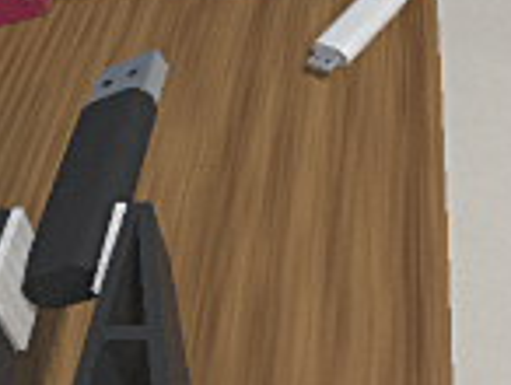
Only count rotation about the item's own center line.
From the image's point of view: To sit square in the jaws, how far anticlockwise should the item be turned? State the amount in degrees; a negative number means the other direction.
-19
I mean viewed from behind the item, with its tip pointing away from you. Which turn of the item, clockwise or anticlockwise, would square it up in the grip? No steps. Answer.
clockwise
